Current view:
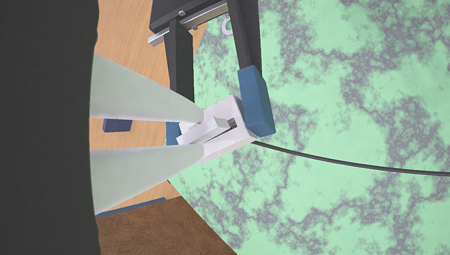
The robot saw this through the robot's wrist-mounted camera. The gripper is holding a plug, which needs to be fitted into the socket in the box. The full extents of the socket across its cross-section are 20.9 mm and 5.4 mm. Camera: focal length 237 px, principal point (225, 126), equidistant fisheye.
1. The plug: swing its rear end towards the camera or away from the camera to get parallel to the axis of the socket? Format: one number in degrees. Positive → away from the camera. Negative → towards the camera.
3
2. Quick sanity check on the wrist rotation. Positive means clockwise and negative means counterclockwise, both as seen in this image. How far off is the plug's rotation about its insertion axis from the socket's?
-3°
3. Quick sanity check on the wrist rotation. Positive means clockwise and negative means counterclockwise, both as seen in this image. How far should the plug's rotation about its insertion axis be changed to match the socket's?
3°
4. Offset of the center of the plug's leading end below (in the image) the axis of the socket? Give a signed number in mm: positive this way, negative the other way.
2
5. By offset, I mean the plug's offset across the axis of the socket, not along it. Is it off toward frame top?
No
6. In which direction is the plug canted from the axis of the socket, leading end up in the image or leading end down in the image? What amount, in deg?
7° up
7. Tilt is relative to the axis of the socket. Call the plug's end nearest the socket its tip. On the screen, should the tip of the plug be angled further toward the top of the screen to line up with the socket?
No
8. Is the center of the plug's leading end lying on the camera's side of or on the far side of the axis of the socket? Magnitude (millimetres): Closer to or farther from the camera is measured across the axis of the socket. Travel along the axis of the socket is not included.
2 mm to the far side
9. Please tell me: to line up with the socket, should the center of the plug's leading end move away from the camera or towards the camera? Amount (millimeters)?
2 mm towards
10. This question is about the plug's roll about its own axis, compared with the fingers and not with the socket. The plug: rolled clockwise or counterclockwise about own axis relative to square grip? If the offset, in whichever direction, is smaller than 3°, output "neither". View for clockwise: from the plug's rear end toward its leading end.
counterclockwise
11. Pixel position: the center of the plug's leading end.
(212, 132)
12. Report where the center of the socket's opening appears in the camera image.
(218, 130)
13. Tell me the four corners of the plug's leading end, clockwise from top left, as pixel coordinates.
(195, 137), (226, 119), (230, 127), (198, 145)
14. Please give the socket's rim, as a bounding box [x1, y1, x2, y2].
[199, 117, 237, 143]
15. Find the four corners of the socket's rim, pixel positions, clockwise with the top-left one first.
(199, 134), (233, 117), (237, 126), (203, 143)
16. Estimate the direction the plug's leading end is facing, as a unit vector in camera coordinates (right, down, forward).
[0.39, 0.02, 0.92]
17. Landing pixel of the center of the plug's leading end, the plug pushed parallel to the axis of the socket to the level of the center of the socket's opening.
(213, 133)
